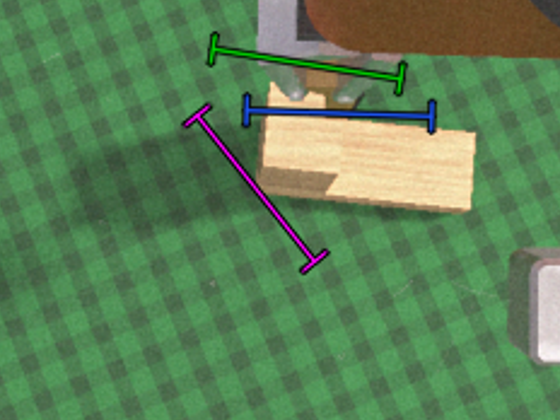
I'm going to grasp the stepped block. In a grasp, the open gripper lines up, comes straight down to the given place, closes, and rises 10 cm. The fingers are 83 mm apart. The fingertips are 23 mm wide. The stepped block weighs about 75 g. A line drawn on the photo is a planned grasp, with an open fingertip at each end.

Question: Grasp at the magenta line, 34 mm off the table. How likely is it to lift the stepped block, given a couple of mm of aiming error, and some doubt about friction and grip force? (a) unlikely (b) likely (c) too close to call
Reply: a
